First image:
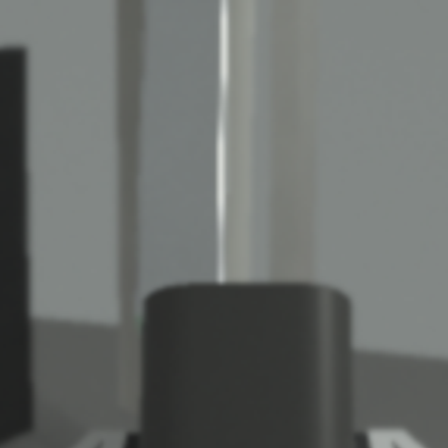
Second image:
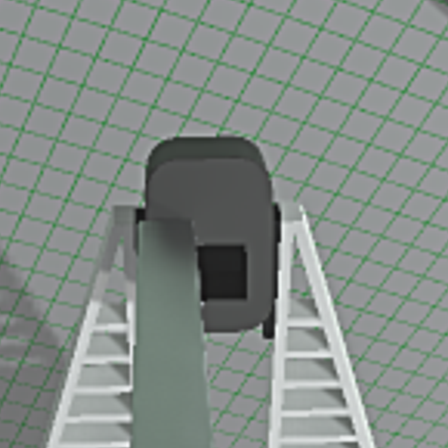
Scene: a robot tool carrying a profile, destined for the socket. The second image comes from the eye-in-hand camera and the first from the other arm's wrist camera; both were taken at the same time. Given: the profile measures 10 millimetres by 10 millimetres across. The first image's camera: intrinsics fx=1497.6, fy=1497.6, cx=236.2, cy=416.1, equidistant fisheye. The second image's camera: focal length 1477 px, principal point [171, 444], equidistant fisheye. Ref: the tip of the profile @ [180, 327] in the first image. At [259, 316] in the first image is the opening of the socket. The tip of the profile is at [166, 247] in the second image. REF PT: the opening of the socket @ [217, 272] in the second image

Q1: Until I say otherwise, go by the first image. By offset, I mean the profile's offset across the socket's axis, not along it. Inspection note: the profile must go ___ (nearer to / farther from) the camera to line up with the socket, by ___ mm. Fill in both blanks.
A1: Nearer to, 5.2 mm
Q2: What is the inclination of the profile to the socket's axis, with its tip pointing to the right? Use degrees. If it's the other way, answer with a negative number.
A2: 0
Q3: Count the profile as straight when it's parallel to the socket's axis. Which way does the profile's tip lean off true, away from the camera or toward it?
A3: Away
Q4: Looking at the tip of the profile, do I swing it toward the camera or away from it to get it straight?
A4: Toward
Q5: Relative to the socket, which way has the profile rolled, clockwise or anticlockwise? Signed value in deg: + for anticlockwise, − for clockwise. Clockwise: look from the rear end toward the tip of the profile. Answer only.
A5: 0
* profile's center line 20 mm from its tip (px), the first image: [183, 165]
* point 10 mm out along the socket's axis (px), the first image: [259, 233]
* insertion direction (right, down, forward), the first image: [0.00, 0.97, -0.26]
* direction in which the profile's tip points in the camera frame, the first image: [-0.01, 0.98, -0.22]
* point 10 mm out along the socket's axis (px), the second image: [219, 288]
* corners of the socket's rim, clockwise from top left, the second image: [188, 245], [246, 243], [246, 300], [189, 301]
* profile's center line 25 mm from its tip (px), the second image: [168, 292]
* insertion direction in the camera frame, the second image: [0.00, -0.37, 0.93]
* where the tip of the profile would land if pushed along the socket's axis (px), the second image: [166, 247]
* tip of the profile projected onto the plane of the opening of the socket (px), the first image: [180, 330]
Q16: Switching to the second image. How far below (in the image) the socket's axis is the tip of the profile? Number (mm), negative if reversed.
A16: -4.7
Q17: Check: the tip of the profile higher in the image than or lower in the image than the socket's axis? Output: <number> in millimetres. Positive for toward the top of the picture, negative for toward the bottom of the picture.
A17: 4.7
